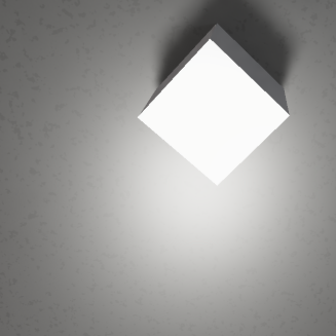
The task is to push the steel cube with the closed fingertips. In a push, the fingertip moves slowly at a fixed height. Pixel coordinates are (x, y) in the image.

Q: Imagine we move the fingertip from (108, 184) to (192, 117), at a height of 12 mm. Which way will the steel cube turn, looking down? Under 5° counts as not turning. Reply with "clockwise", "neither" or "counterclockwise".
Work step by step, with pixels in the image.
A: In the image, it goes mostly right.
The center of mass is at (217, 101). Projected to the push's height, it's at (218, 96).
The push's line passes through the center of mass.
Pushing right, through the center of mass, slides it with almost no turn.
Answer: neither
